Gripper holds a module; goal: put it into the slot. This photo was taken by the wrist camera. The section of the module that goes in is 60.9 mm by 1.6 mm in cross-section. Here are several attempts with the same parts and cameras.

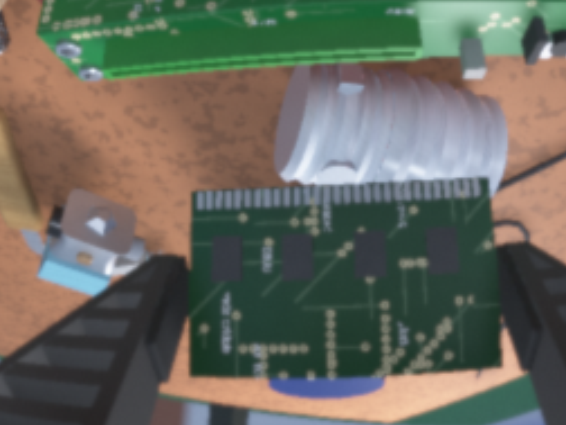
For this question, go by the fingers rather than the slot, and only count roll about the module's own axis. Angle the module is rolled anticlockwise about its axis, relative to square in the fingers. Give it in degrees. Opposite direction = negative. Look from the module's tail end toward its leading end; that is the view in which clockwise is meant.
2.0
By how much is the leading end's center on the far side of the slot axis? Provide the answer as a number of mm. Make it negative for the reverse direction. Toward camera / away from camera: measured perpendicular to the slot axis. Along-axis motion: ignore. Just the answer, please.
12.3
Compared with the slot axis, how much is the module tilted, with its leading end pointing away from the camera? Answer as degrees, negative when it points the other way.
0.0
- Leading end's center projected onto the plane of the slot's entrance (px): (334, 87)

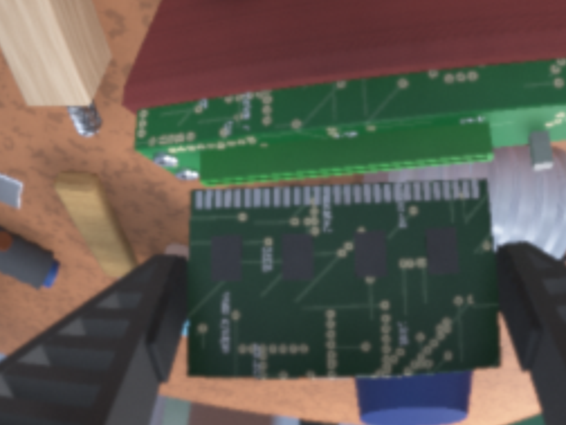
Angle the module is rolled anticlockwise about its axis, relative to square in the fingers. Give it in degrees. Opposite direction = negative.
0.0
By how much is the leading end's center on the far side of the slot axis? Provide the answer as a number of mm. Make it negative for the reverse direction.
-4.2
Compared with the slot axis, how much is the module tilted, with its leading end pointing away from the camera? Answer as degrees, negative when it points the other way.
0.0
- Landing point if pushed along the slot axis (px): (338, 165)

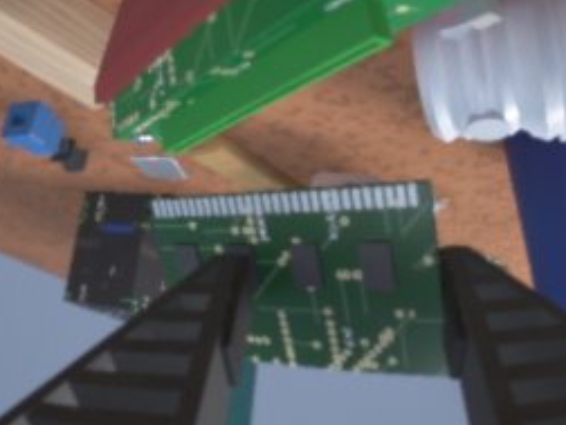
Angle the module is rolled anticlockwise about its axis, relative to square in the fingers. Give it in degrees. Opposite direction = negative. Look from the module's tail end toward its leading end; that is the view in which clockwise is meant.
22.6
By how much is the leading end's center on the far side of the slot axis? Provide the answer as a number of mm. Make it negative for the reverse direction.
4.4
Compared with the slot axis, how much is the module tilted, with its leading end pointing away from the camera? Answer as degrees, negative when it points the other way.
-20.2
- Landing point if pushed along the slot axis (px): (256, 114)

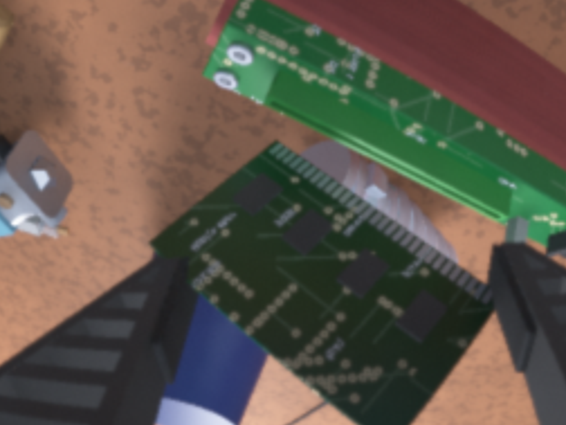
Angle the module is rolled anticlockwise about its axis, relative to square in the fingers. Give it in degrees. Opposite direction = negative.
-8.1
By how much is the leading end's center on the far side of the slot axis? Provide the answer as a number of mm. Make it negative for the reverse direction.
-0.1
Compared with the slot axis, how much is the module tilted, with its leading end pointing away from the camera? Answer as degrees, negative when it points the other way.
13.4
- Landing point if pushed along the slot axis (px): (396, 164)
